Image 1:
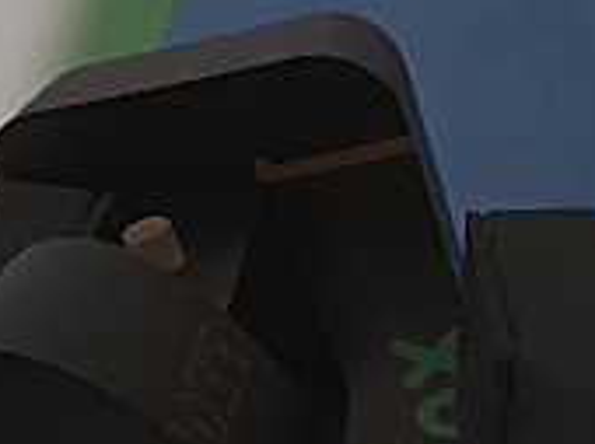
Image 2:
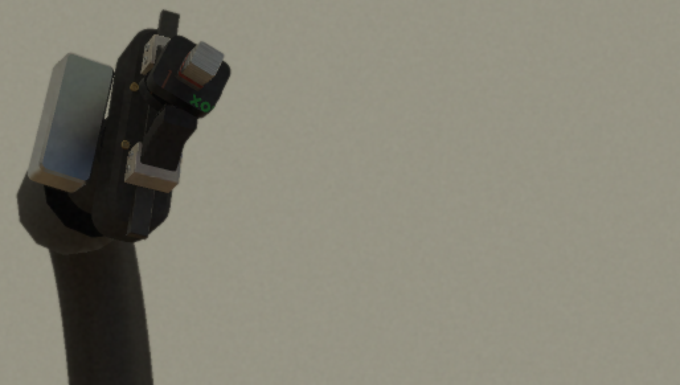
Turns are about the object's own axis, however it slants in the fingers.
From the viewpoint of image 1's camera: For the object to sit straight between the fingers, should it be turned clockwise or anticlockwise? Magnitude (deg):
17.2° clockwise
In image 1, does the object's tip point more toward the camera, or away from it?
away
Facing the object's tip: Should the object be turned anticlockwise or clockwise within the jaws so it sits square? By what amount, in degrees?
17.2° anticlockwise
